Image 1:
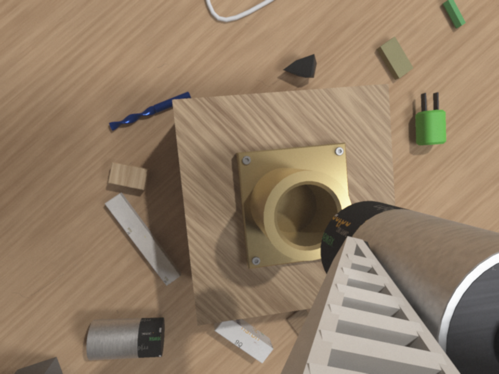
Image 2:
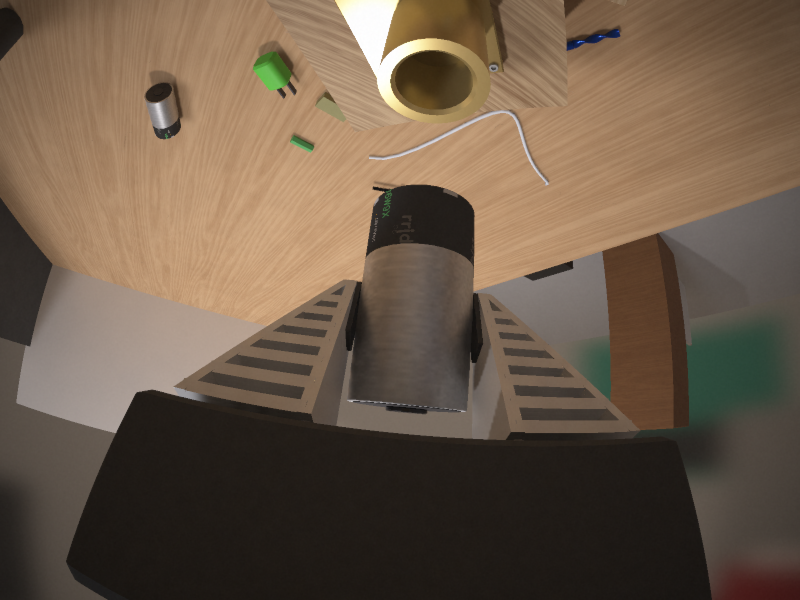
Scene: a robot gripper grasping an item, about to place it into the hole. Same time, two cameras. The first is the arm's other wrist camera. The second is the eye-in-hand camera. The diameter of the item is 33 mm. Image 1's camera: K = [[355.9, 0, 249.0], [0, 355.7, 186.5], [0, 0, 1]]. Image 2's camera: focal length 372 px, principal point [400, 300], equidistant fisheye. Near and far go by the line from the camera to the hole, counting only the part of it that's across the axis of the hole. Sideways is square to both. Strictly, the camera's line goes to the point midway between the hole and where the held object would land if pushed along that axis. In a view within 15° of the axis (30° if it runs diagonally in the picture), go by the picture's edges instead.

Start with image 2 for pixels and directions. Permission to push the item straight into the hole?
Yes. It's lined up and straight, so guide it straight in.
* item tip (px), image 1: [366, 248]
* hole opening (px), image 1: [308, 216]
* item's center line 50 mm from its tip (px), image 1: [477, 310]
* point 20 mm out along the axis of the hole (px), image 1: [321, 223]
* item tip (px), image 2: [423, 213]
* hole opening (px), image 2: [433, 84]
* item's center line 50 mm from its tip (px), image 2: [410, 368]
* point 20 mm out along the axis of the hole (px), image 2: [431, 115]
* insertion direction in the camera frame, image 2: [0.10, -0.94, 0.31]
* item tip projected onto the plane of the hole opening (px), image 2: [433, 84]
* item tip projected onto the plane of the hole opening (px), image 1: [308, 216]
